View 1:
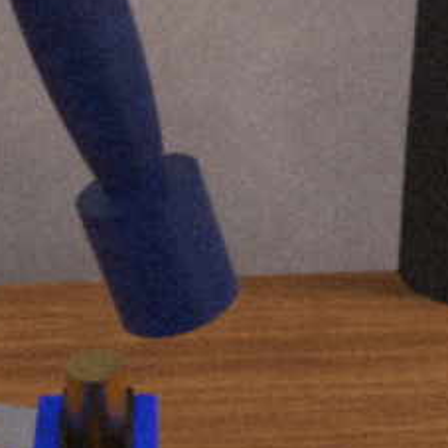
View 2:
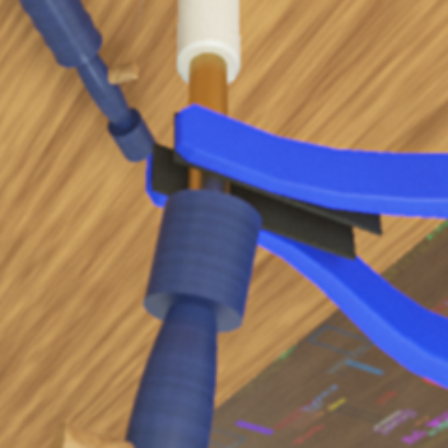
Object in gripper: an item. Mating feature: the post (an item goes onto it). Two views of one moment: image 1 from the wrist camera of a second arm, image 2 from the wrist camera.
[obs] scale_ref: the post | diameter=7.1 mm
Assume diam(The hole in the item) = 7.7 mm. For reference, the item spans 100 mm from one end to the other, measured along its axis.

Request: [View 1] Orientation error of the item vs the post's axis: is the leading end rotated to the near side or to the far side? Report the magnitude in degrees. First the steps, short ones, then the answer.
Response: If it were straight, the item would be seen about 59° from end-on
It's seen about 62° from end-on
Its back end leans 62 - 59 = 3° to the far side, so its leading end points to the near side
So: 3° to the near side
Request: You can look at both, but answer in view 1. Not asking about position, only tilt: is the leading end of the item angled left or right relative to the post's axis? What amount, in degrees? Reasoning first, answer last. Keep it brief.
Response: Leading end at (180, 304)
30 mm back along its center line: (97, 78)
If it were straight, that would be at (182, 68)
The difference has a component of 84.9 px left
At about 9.09 px/mm, that's 84.9 / 9.09 = 9.3 mm
Its back end leans asin(9.3 / 30) = 18° that way, so its leading end points right
So: 18° right
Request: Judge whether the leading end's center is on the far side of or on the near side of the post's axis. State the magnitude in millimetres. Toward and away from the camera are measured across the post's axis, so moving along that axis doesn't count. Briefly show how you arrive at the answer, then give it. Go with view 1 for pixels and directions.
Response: View 1: leading end at (180, 304), post at (94, 365)
View 2: leading end at (213, 212), post at (207, 232)
Let g be the gap along the axis, d the offset away from view 1's camera, and s the offset to the right in view 1
s ≈ 10.5 mm
In view 1 it looks 6.9 mm out along the axis: 0.83 g + 0.55 d - 0.02 s = 6.9
In view 2 it looks 0.9 mm across the axis (right is positive): -0.89 d + 0.46 s = 0.9
Solving: g = 5.6 mm, d = 4.4 mm
So: 4.4 mm to the far side
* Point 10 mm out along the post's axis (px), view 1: (92, 293)
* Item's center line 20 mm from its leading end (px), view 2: (188, 334)
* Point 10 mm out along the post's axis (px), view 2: (207, 281)
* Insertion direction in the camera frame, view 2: [0.00, -0.87, 0.50]
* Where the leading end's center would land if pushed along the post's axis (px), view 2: (213, 184)
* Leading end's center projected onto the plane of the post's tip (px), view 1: (180, 343)
